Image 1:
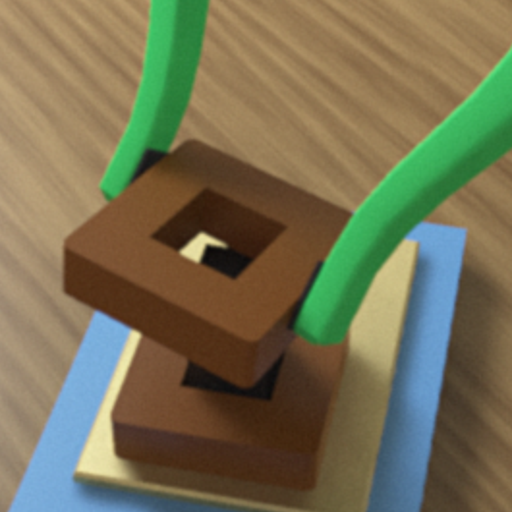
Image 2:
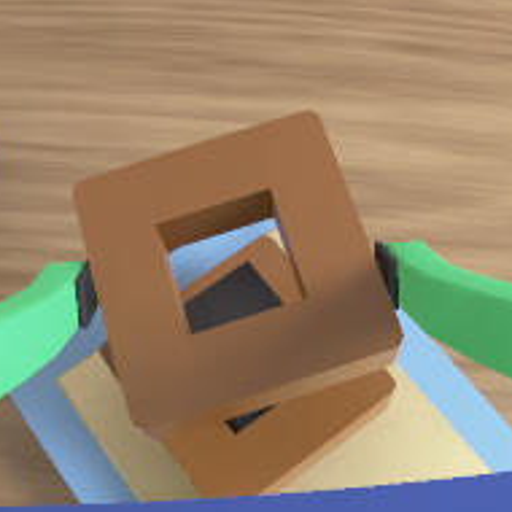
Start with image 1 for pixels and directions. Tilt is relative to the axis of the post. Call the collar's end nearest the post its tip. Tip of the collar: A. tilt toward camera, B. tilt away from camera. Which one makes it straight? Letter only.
B
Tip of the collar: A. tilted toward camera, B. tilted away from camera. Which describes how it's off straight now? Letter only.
A
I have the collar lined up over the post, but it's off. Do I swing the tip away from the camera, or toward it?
Away from the camera.
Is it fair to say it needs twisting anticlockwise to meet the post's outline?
Yes
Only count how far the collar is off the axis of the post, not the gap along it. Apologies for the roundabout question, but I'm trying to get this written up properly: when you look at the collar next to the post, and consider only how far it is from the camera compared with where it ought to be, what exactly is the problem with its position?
It's too close to the camera
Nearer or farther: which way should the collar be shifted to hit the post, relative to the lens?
Farther
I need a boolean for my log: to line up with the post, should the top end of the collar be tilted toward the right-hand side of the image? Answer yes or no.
no
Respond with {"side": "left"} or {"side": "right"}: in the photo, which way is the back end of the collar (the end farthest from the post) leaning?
{"side": "right"}
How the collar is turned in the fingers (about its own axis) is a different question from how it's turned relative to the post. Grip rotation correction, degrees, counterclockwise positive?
-14°
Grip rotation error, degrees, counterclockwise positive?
+14°
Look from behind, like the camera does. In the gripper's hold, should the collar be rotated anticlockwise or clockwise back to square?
It should be rotated clockwise by 14 degrees.
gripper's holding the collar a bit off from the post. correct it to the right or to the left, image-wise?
to the right
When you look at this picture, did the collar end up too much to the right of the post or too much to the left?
left
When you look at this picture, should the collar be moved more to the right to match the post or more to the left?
right
